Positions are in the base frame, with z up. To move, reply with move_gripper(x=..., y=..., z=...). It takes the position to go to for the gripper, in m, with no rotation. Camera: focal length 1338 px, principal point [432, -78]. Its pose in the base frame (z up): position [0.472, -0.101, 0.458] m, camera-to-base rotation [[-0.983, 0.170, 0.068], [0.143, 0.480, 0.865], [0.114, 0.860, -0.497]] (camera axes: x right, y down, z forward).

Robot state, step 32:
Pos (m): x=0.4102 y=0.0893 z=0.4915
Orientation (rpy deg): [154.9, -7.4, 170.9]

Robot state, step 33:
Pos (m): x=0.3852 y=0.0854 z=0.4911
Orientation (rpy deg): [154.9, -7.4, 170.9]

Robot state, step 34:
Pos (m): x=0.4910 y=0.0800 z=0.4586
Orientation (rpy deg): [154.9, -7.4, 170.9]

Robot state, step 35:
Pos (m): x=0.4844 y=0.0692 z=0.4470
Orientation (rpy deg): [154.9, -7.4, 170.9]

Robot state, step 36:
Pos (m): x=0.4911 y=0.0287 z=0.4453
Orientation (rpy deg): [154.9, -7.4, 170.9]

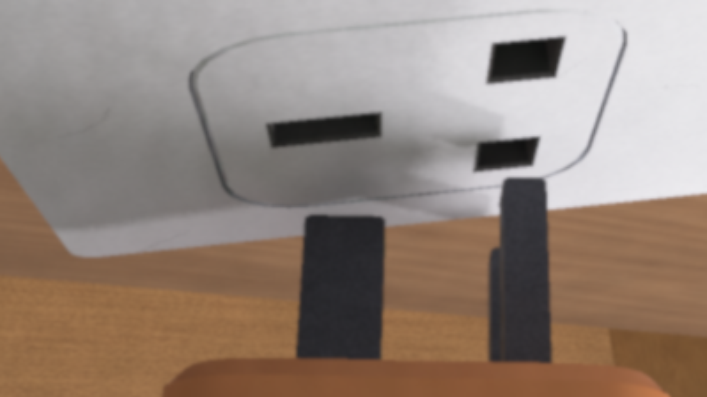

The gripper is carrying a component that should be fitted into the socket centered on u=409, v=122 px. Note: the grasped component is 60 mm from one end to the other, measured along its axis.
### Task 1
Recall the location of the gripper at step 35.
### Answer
x=0.4844 y=0.0692 z=0.4470

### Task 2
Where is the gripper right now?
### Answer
x=0.4911 y=0.0287 z=0.4453

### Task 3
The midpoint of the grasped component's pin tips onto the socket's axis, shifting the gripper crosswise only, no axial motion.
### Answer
move_gripper(x=0.4888, y=0.0090, z=0.4453)

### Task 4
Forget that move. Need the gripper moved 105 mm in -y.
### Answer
move_gripper(x=0.4911, y=-0.0763, z=0.4453)
